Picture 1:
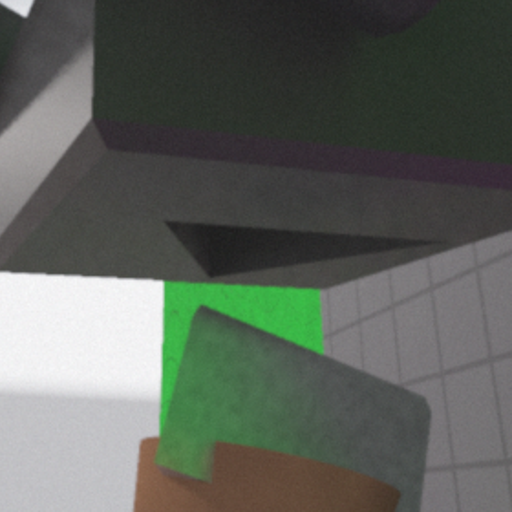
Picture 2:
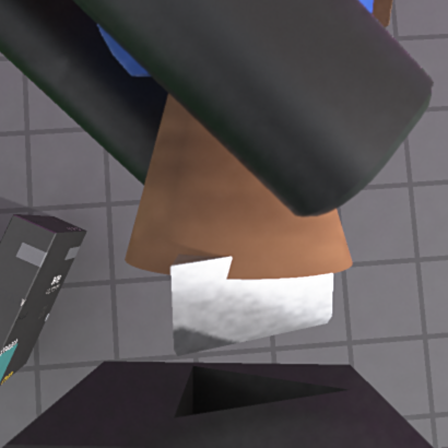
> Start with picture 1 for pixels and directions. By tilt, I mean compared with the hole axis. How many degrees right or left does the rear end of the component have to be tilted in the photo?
15.3° right.

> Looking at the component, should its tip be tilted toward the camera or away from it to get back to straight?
toward

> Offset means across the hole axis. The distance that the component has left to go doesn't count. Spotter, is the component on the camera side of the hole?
Yes

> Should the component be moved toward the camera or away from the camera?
away from the camera

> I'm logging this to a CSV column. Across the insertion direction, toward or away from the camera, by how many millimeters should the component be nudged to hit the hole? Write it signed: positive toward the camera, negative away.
-1
